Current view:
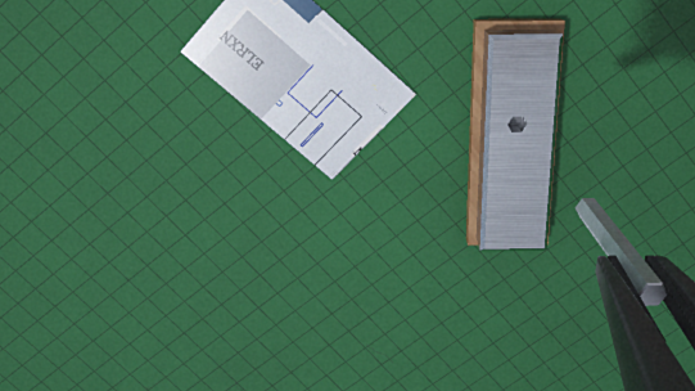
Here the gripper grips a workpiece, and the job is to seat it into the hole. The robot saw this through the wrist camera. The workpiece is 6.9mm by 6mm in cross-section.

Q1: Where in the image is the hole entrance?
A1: (517, 124)

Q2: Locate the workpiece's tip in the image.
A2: (586, 206)

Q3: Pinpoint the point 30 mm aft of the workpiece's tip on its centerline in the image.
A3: (634, 270)

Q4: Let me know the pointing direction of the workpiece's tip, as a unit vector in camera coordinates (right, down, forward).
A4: [-0.04, -0.31, 0.95]

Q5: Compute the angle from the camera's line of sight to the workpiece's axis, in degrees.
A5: 36 deg

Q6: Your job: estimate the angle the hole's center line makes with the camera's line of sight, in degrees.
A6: 23 deg

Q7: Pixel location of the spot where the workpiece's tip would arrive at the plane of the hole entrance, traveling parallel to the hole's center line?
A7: (523, 120)

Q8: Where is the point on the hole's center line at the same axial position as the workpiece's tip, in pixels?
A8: (578, 212)

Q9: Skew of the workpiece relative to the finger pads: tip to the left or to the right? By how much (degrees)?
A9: left, 3 deg

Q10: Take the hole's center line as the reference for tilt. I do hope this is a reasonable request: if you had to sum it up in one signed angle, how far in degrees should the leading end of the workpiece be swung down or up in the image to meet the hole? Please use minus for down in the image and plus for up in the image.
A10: -3°

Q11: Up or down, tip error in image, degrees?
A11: Up 3°

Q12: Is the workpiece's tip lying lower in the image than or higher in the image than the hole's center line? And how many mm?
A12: higher, 1.6 mm

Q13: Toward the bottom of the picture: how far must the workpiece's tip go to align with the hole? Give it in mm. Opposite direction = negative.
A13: 1.6

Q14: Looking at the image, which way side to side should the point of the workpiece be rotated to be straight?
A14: Right

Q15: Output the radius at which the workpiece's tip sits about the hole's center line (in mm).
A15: 2.7 mm
